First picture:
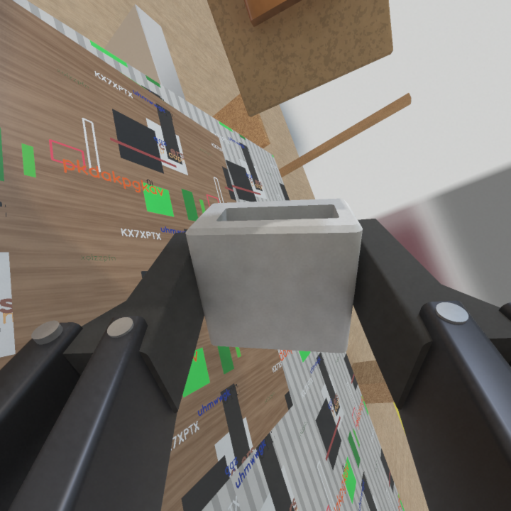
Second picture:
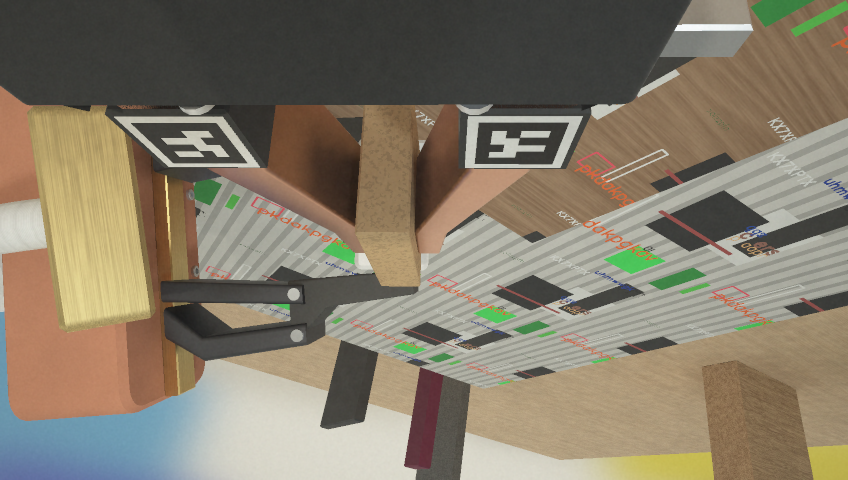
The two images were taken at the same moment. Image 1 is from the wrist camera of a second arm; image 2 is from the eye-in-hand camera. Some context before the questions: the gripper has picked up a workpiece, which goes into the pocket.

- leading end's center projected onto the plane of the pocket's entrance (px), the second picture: (403, 236)
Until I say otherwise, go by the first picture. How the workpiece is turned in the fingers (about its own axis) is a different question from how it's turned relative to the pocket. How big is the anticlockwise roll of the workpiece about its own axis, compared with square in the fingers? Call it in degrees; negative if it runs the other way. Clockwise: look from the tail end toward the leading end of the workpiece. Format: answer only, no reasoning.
0
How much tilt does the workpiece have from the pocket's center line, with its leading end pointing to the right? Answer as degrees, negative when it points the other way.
17
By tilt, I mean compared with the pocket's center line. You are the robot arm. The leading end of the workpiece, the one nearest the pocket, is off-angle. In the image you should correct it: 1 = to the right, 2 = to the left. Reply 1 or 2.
2
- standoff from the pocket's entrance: 30.5 mm
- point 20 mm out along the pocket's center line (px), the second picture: (389, 201)
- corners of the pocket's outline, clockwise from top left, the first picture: (225, 208), (334, 204), (339, 218), (215, 221)
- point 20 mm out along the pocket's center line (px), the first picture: (273, 138)
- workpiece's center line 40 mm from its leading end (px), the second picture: (388, 172)
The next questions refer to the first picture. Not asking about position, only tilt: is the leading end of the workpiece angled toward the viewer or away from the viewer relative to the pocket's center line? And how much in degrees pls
away, 5°
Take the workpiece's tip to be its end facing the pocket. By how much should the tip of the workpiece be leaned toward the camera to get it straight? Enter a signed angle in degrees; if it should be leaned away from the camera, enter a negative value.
5°
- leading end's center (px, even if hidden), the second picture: (402, 231)
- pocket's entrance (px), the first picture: (276, 212)
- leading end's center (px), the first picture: (313, 88)
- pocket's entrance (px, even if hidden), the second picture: (391, 207)
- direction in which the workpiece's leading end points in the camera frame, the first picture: [0.37, 0.80, 0.47]
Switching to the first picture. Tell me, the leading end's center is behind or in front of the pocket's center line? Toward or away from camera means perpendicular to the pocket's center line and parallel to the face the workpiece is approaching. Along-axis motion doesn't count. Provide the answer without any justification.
behind
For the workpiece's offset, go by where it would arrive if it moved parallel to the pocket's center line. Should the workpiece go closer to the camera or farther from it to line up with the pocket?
Closer
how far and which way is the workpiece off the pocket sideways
10.2 mm right
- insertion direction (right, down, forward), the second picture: [-0.04, 0.04, 1.00]
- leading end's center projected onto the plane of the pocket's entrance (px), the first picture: (310, 206)
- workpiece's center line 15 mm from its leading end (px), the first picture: (296, 13)
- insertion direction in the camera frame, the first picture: [0.08, 0.88, 0.47]
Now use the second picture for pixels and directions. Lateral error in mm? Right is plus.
4.4 mm
